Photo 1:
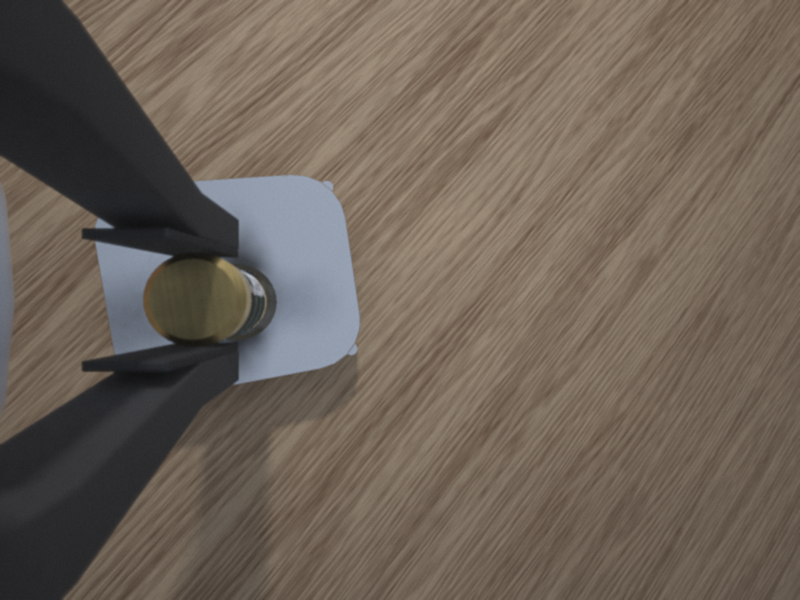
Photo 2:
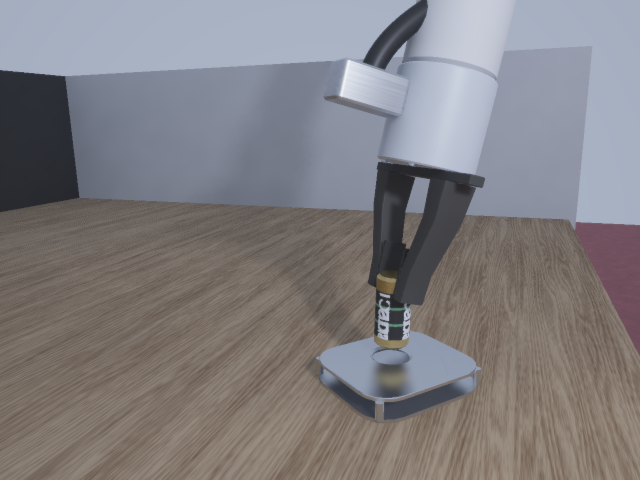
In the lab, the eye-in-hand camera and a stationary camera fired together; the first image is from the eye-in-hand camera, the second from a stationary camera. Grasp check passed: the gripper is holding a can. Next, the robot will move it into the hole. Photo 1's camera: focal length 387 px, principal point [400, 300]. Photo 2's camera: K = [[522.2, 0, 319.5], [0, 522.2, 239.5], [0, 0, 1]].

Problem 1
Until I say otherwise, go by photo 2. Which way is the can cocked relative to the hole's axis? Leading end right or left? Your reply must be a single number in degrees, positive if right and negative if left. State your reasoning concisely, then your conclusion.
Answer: Leading end at [391, 343]
30 mm back along its center line: [393, 301]
If it were straight, that would be at [391, 301]
The difference has a component of 1.6 px right
At about 1.52 px/mm, that's 1.6 / 1.52 = 1.1 mm
Its back end leans asin(1.1 / 30) = 2° that way, so its leading end points left
=> -2
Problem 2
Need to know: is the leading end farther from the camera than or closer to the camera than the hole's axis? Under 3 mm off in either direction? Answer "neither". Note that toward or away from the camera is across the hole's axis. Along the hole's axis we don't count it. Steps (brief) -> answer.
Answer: Leading end at [391, 343], hole at [390, 354]
Gap along the axis ≈ 8.3 mm
Pushed straight in, it lands at [390, 354]
Its miss has a component of 0.0 px closer to the camera
Scale that way ≈ 0.63 px/mm
Offset = 0.0 / 0.63 = 0.0 mm
=> neither
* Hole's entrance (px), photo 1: [236, 302]
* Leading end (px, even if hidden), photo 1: [233, 302]
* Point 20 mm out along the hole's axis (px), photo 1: [227, 302]
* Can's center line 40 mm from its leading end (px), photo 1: [203, 300]
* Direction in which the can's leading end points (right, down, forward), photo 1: [-0.22, 0.02, 0.97]
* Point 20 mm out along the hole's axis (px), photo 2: [391, 327]
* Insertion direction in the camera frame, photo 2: [0.02, 0.98, 0.22]
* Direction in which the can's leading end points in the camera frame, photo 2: [-0.02, 0.97, 0.23]
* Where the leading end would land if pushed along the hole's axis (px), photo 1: [237, 302]
